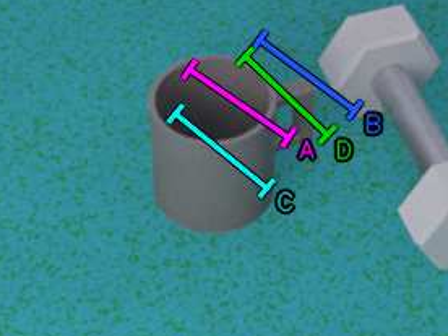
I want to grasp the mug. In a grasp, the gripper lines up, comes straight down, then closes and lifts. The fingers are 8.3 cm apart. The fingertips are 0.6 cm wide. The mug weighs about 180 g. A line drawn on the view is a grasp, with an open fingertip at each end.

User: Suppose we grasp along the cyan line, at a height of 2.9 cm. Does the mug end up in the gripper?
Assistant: Yes
